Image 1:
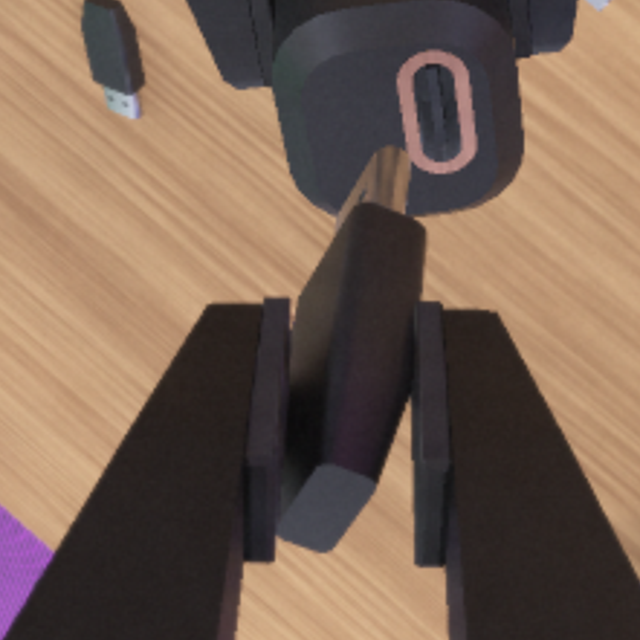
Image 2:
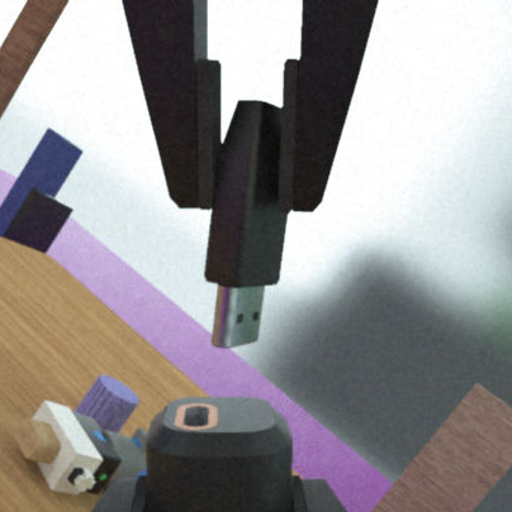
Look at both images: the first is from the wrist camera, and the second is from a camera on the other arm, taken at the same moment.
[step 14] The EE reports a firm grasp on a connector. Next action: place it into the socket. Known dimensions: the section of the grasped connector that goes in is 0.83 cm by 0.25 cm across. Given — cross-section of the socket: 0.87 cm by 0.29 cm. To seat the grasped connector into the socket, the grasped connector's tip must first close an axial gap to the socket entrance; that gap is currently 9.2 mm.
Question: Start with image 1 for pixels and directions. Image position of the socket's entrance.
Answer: (437, 113)
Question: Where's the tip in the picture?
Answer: (373, 190)
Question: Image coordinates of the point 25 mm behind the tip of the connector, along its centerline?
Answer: (326, 496)
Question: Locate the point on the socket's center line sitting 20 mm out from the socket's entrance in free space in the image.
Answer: (455, 314)
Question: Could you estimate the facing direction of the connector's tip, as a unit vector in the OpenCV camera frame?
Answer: [0.09, -0.59, 0.80]
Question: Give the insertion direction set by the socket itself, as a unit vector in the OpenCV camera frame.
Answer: [-0.03, -0.59, 0.80]
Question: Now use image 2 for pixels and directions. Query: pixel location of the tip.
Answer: (235, 343)
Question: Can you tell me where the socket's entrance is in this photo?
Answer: (196, 416)
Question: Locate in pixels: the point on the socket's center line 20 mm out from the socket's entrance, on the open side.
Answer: (195, 247)
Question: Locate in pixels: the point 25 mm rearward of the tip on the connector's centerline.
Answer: (263, 113)
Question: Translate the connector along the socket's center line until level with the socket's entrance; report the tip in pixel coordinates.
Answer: (234, 419)
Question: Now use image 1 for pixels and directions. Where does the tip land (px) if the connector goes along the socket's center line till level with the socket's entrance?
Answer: (370, 106)
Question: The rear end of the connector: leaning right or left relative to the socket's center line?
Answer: Left
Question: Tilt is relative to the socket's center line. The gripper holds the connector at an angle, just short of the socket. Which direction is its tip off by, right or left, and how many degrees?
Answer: Right, 7 degrees
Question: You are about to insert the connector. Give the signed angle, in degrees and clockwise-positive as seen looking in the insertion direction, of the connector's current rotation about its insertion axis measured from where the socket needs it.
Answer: +32°
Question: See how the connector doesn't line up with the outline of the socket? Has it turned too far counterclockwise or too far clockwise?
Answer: clockwise
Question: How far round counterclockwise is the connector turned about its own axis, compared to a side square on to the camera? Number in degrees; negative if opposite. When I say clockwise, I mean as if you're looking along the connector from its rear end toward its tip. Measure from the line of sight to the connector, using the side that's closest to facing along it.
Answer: -18
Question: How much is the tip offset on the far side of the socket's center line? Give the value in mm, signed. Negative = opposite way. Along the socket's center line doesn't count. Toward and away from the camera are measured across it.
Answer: -1.0
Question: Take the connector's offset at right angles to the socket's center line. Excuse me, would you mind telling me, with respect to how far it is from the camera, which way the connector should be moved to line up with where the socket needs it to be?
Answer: Farther from the camera
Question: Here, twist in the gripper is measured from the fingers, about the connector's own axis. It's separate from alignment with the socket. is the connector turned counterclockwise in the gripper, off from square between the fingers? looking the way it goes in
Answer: no
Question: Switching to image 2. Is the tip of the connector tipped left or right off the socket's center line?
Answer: Left
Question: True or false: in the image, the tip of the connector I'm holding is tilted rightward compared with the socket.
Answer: False
